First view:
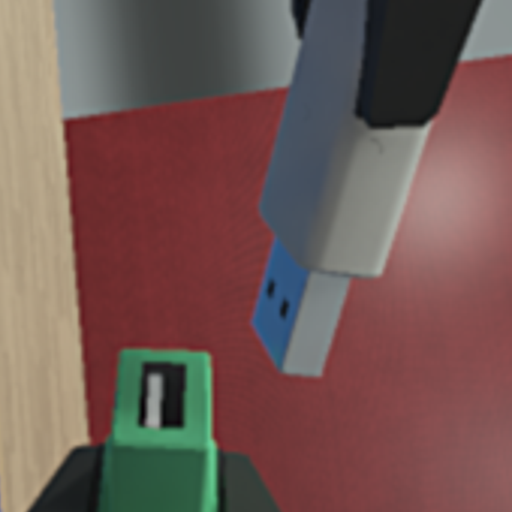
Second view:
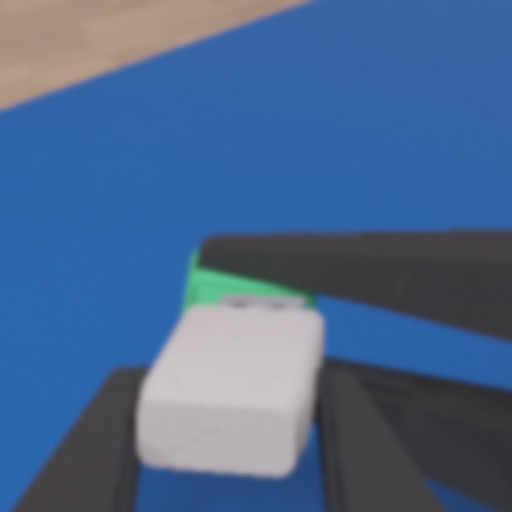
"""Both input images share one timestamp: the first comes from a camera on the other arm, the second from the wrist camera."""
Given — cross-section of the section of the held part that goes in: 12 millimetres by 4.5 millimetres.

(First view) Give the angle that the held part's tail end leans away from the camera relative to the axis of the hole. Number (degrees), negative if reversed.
+10
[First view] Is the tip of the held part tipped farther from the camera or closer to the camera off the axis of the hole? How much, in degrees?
Closer, 10 degrees
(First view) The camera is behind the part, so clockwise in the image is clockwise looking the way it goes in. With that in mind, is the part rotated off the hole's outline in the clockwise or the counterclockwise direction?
It's rotated off in the counterclockwise direction.
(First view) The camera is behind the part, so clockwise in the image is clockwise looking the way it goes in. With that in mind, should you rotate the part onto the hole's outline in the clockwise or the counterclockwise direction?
Rotate it in the clockwise direction.
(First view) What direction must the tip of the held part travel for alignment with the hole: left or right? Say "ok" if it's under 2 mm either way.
Left
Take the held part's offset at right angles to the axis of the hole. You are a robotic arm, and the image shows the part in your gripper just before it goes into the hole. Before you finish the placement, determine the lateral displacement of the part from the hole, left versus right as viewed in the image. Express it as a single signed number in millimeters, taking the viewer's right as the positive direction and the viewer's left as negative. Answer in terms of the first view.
+12.6 mm
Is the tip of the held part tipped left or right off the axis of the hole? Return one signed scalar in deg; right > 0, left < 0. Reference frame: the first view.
-9
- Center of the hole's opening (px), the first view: (162, 393)
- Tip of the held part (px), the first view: (283, 350)
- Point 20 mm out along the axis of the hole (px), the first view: (170, 230)
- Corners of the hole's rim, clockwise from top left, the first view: (141, 360), (186, 362), (185, 429), (136, 427)
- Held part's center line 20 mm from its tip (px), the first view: (337, 166)
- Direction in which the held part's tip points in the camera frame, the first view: [-0.16, 0.86, 0.48]
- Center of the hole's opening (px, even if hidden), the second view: (247, 361)
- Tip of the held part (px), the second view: (263, 310)
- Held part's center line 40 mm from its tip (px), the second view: (223, 416)
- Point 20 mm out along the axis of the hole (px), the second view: (247, 434)
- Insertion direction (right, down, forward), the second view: [0.08, -0.48, 0.87]
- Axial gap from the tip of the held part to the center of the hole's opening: 6.4 mm
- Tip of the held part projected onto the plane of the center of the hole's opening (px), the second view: (262, 289)
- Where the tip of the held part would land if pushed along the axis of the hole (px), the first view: (277, 398)
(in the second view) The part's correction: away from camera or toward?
Away from the camera.
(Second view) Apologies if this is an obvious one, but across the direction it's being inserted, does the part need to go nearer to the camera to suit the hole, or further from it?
further
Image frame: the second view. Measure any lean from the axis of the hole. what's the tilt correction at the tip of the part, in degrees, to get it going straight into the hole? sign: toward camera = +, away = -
+11°
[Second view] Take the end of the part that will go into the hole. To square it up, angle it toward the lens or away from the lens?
Toward the lens
